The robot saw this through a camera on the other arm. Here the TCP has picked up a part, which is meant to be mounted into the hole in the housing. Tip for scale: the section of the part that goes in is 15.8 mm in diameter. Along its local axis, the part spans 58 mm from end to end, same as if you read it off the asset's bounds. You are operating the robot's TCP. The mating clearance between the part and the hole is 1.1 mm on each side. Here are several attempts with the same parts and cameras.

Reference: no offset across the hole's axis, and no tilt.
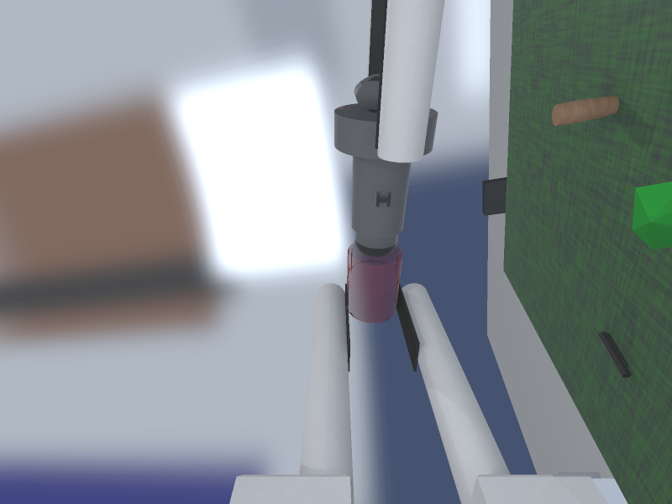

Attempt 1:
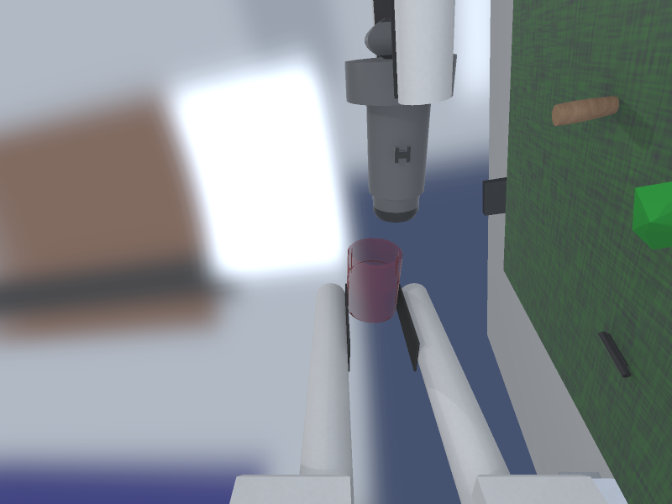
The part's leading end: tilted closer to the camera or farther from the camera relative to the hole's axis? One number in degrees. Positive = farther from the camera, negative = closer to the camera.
-1

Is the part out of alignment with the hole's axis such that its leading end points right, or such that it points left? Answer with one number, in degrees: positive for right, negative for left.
4

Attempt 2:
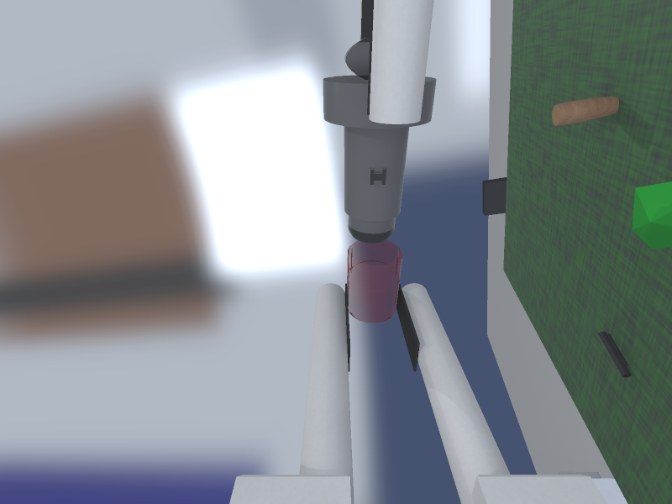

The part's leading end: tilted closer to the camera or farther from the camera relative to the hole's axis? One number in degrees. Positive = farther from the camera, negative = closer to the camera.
-2

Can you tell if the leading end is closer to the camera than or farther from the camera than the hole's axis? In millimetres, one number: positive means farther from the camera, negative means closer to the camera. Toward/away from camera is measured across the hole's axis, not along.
-6

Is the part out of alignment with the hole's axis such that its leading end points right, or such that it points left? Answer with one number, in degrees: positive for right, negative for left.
1

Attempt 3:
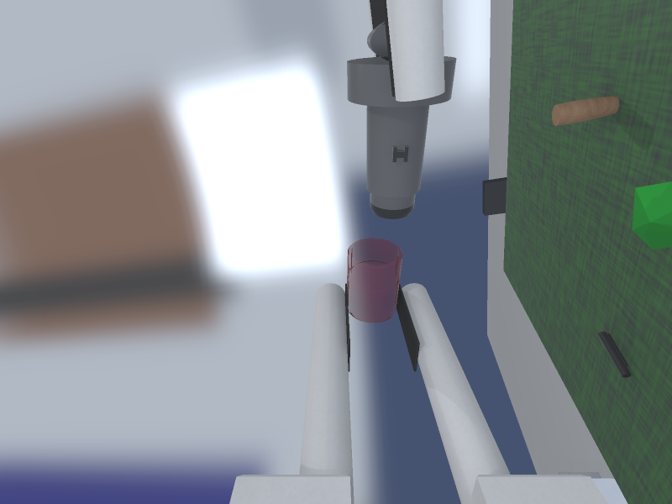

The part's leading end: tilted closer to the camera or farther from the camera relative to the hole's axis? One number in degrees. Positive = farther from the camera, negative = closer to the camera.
1

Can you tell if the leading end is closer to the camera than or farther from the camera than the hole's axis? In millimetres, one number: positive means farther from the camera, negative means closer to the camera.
4

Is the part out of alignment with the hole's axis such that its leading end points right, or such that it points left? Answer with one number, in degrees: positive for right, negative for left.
2
